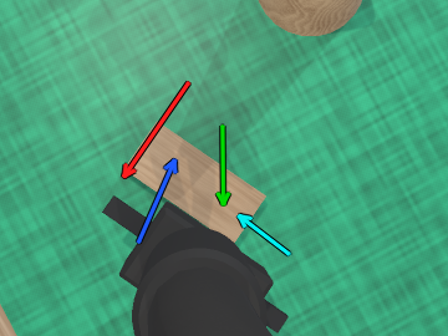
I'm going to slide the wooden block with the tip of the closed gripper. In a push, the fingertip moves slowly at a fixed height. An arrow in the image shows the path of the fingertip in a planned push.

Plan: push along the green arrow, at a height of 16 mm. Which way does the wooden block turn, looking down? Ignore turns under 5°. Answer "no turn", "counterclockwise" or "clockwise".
clockwise

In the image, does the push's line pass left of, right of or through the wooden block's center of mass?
Right of it

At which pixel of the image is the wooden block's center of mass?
[194, 181]

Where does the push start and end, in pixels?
From [222, 126] to [223, 203]
